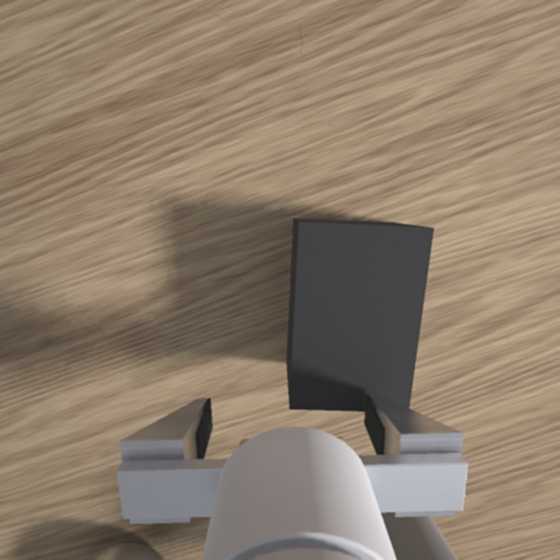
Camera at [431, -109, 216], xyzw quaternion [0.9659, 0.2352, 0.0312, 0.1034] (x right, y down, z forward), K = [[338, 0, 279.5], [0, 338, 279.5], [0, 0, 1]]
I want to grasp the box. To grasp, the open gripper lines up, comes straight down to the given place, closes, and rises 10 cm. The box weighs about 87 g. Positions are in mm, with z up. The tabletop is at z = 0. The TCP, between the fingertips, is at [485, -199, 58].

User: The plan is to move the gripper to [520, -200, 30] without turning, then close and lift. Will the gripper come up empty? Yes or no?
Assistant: Yes

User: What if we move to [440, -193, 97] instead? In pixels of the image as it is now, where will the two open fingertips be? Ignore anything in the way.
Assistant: [96, 413] and [299, 408]

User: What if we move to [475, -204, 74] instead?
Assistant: [182, 431] and [349, 427]

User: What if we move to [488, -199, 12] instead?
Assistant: [228, 372] and [350, 370]
